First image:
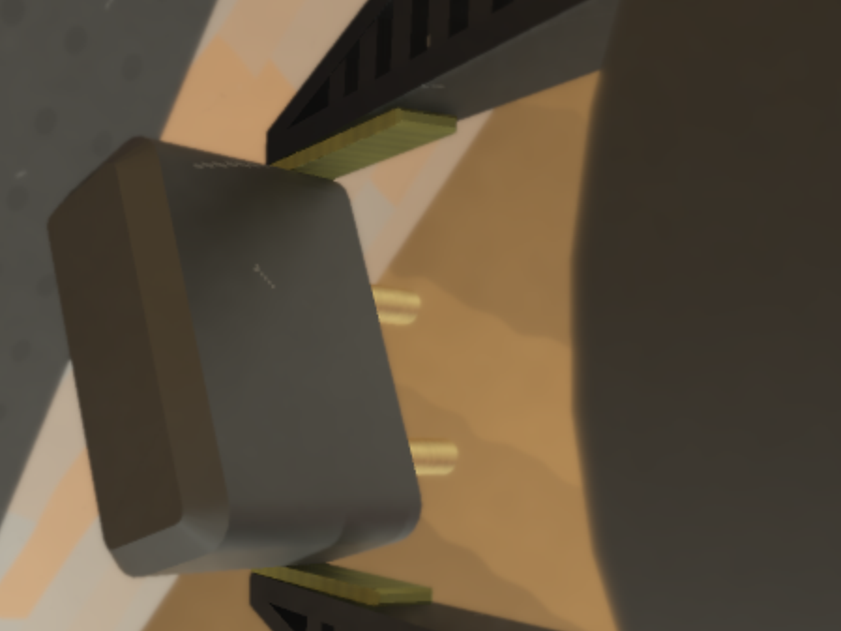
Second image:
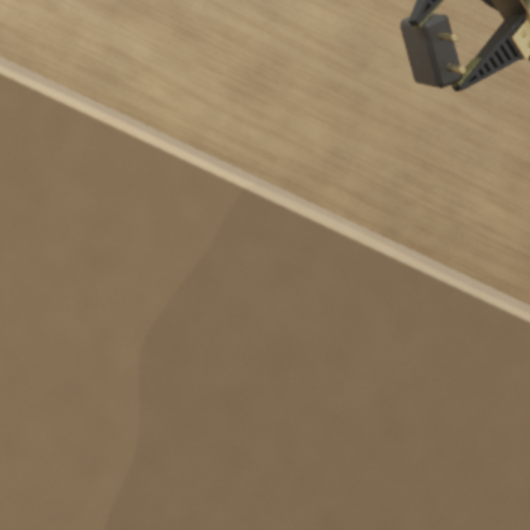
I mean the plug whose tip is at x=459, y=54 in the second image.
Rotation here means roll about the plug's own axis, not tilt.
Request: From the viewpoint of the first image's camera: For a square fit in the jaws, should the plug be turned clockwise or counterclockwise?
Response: Clockwise
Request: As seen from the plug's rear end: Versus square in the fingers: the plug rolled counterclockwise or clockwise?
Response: Counterclockwise
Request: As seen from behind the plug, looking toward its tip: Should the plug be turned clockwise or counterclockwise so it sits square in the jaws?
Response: Clockwise
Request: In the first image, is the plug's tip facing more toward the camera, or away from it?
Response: Away
